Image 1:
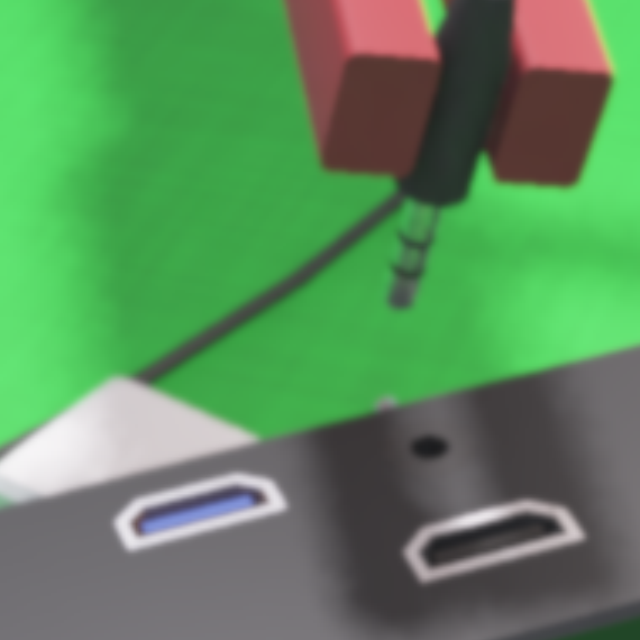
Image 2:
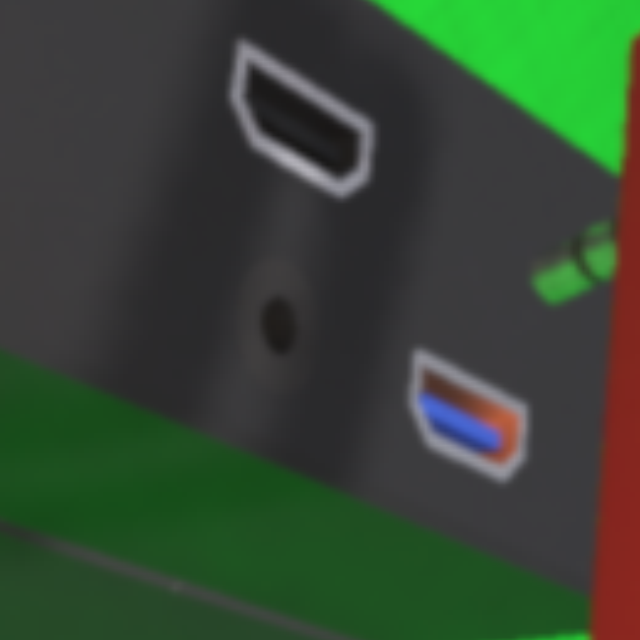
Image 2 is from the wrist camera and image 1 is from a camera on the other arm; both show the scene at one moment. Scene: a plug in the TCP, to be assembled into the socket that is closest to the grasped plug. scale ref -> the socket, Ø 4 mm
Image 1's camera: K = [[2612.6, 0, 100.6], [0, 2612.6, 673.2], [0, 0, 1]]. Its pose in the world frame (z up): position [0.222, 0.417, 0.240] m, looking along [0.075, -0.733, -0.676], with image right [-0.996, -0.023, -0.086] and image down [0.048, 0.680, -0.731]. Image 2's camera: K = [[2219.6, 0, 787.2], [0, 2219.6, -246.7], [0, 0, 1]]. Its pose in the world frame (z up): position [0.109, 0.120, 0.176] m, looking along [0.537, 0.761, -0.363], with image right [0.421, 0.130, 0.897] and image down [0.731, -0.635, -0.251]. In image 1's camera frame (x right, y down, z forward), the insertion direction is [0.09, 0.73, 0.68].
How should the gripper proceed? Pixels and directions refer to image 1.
Swing the plug's rear end 14 degrees left and 4 degrees away from the camera, pivoting on its leading end. Shift the plug 3.1 mm right and 2.5 mm away from the camera. Then guide it straight in.
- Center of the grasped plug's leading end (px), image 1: (396, 302)
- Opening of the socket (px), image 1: (429, 447)
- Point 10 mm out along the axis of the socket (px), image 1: (429, 367)
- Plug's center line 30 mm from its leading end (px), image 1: (475, 34)
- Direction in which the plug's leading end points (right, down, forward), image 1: [-0.15, 0.67, 0.73]
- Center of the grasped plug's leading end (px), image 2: (543, 281)
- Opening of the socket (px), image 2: (278, 325)
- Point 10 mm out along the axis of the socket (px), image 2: (396, 302)
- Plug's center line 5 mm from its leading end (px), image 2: (597, 254)
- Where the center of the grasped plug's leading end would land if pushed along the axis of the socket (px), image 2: (312, 325)
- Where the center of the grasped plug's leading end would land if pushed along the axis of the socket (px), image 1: (398, 463)
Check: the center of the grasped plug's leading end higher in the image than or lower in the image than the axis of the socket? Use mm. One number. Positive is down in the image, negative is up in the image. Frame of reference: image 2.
+0.5
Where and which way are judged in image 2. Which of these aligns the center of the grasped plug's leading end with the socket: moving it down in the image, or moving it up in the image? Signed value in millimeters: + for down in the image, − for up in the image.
-0.5
